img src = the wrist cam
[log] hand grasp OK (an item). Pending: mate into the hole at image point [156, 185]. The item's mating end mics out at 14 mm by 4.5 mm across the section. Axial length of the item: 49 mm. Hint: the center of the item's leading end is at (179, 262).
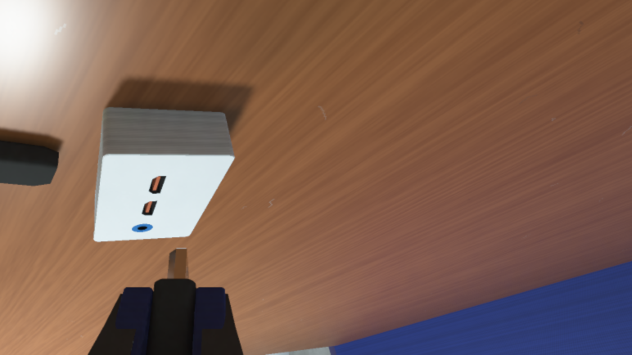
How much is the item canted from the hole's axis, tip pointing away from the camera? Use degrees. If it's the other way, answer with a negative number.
+12
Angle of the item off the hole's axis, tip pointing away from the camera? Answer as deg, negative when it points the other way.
+12
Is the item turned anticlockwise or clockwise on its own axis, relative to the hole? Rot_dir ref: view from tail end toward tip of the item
anticlockwise
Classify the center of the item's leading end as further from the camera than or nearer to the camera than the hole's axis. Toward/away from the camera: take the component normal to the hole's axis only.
nearer
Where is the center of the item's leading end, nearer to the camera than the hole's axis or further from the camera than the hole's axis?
nearer
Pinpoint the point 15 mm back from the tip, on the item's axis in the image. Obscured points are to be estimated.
(175, 322)
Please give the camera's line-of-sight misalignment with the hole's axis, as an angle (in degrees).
62
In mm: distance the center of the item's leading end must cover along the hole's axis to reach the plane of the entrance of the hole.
43 mm
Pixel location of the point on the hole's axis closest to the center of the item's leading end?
(166, 299)
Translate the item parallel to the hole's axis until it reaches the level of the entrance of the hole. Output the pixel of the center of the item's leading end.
(165, 129)
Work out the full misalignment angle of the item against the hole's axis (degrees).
16
